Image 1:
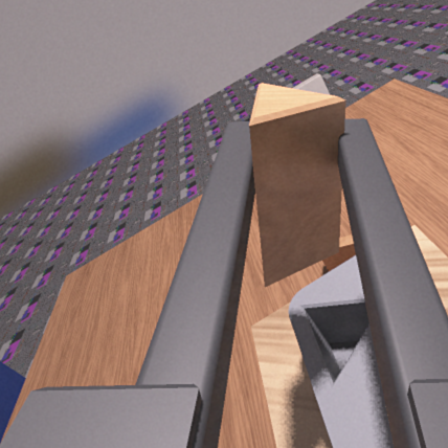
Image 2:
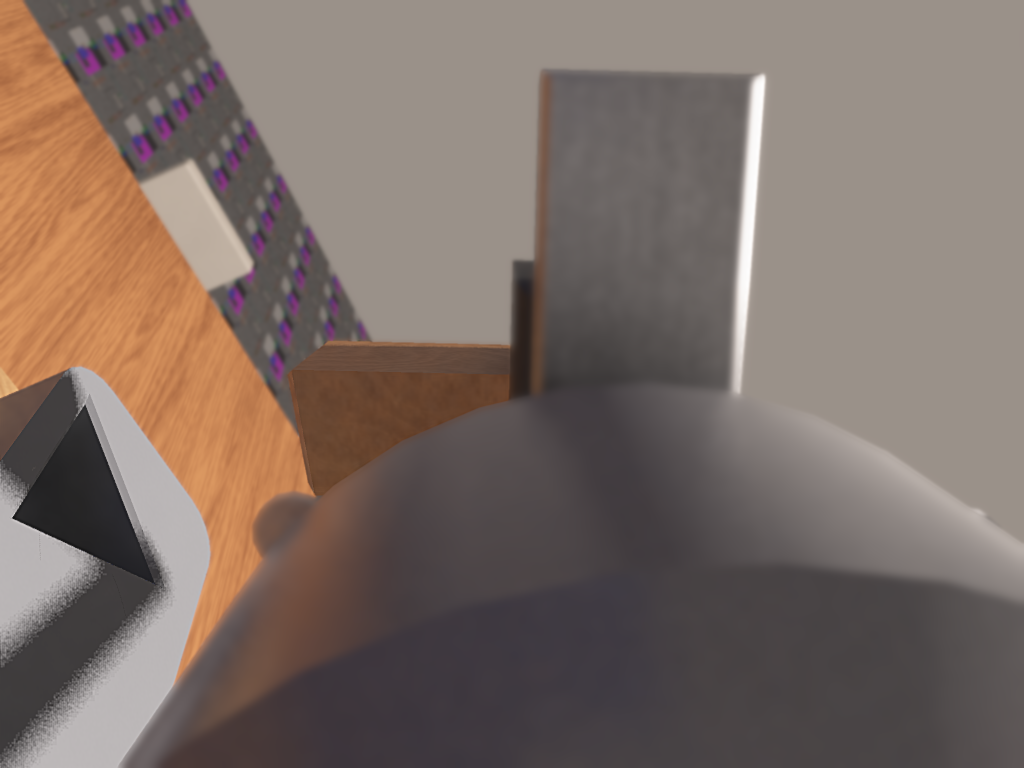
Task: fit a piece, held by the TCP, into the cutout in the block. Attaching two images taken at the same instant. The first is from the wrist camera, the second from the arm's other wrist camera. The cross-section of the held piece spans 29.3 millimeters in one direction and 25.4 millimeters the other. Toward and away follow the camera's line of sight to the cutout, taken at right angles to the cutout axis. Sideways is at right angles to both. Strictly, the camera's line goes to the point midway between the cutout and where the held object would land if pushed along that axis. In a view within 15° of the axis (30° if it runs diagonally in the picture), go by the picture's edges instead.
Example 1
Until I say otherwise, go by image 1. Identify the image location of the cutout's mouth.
[338, 326]

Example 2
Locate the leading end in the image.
[291, 255]

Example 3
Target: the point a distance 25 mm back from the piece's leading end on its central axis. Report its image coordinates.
[289, 199]

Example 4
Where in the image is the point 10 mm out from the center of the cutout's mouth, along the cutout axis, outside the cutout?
[328, 311]

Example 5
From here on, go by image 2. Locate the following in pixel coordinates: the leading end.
[305, 401]

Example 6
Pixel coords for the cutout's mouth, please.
[93, 498]

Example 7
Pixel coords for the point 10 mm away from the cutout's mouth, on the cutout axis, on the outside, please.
[144, 477]

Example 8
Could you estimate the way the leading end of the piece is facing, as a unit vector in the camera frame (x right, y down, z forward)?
[-1.00, -0.02, 0.00]

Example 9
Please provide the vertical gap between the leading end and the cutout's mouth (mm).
40

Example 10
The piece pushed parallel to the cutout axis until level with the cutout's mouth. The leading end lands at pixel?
[98, 488]

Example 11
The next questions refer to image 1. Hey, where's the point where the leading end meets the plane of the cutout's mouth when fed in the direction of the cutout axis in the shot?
[335, 320]

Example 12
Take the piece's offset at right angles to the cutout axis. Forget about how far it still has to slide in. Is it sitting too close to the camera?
No

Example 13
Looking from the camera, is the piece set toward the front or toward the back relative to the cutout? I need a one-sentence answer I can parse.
It is set toward the back.

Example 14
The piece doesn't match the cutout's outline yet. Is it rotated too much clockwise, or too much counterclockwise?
It's rotated too much clockwise.

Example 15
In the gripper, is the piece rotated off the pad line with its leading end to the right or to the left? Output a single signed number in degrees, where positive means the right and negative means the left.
0.0

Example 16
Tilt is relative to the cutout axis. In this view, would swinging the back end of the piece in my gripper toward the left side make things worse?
No

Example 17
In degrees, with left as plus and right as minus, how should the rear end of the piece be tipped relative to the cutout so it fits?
+22.2°

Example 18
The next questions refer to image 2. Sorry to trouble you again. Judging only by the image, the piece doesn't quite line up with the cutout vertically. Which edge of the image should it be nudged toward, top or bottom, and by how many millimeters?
Bottom, 1 mm

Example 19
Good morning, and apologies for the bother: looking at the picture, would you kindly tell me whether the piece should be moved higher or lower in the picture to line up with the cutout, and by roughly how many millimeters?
Lower, by 1 mm

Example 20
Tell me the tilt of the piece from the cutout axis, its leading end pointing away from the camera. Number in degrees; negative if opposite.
-3.8

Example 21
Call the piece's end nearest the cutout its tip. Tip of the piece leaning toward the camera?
Yes
